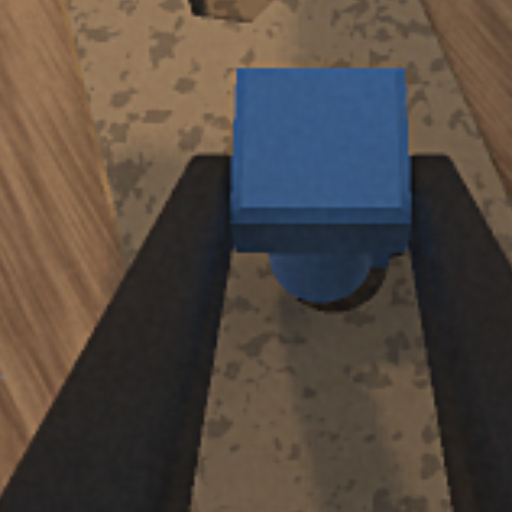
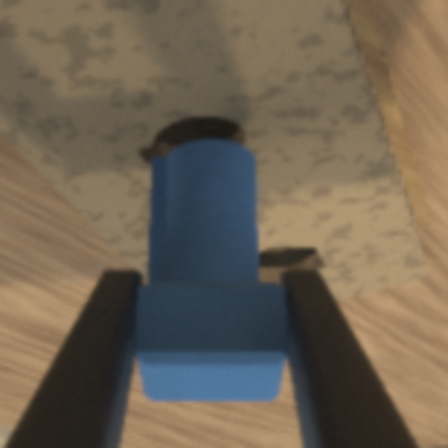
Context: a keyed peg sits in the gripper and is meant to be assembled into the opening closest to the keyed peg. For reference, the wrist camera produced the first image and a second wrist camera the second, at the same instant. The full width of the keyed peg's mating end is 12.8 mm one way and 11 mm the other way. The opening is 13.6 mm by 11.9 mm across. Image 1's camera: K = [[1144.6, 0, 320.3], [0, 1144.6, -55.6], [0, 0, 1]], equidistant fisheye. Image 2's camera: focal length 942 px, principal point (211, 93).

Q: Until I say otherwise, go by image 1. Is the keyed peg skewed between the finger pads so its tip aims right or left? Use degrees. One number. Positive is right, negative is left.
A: 0
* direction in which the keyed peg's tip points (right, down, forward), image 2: [0.00, -0.83, 0.55]
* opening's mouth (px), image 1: (334, 262)
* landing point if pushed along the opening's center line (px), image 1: (323, 265)
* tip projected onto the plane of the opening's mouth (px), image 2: (208, 140)
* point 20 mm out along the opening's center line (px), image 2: (216, 291)
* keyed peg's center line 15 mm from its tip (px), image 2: (211, 277)
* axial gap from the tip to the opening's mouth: 3.3 mm
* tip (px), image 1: (320, 255)
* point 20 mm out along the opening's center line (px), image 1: (314, 190)

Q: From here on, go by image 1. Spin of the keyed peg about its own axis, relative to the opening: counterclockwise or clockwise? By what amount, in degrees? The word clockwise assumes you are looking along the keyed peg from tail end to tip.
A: 18° clockwise

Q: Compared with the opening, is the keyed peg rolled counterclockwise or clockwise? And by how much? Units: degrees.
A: 18° clockwise

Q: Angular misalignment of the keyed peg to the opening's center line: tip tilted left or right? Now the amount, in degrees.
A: 6° left

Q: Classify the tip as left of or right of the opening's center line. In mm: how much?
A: 1.3 mm left
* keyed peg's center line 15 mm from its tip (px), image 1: (320, 197)
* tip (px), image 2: (211, 162)
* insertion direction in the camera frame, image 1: [0.11, 0.58, 0.81]
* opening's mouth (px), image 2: (199, 142)

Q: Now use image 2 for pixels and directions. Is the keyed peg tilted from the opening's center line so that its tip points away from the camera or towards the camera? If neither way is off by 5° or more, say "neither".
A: neither
